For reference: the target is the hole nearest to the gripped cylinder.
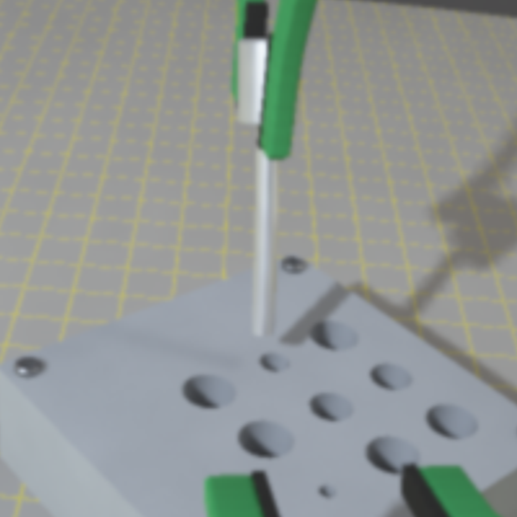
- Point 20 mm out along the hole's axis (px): [284, 291]
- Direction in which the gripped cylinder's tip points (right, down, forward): [0.00, 0.97, 0.25]
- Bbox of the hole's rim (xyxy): [259, 353, 289, 371]

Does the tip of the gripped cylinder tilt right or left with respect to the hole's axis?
Right

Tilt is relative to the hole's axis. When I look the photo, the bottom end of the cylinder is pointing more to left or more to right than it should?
right
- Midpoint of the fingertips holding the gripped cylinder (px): [258, 128]
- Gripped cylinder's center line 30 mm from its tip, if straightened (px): [276, 219]

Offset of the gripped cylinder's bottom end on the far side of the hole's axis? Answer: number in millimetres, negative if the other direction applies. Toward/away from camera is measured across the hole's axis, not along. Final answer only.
-1
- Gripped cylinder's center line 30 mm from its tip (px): [267, 204]
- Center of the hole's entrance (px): [274, 362]

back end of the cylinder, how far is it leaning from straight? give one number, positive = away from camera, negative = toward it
+19°

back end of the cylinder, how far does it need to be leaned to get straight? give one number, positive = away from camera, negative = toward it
-19°
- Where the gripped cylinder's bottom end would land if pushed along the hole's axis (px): [259, 362]
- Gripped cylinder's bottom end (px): [263, 332]
